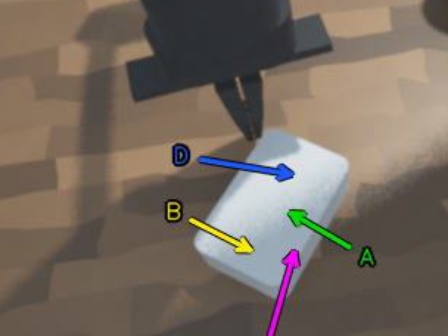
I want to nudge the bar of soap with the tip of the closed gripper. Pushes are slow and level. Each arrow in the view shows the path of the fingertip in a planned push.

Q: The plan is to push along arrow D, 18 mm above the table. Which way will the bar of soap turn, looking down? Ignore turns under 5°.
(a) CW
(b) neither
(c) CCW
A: a
